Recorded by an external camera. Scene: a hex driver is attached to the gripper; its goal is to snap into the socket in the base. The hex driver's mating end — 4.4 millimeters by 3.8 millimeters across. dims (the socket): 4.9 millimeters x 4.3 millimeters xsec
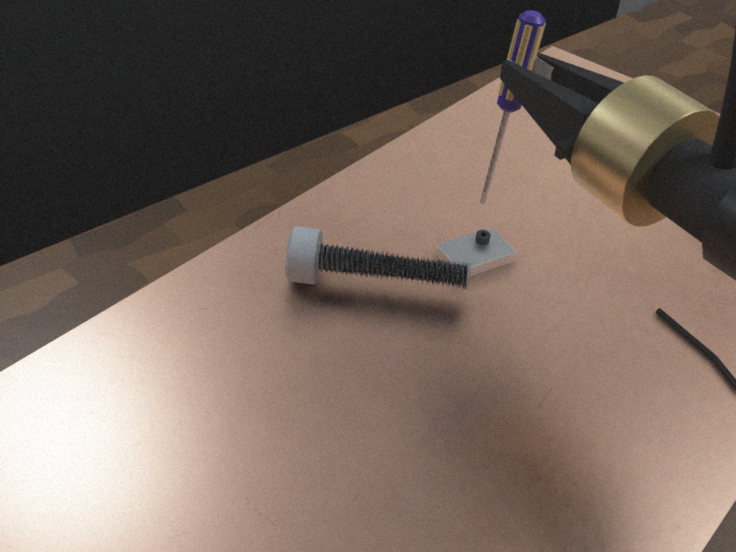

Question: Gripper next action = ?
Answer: Tilt the hex driver's tail end 4 deg left and 5 deg to the near side, pivoting on its tip. Roll it 3 deg clockwise, as seen from its tail end. Shift the hex driver 4.6 mm right and 5.6 mm to the near side. Then slide it straight in.
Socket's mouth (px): [483, 234]
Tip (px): [482, 202]
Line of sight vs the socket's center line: 52 deg
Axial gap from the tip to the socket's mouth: 23.0 mm
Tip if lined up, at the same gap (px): [488, 208]
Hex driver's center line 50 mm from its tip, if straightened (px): [493, 142]
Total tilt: 6 deg
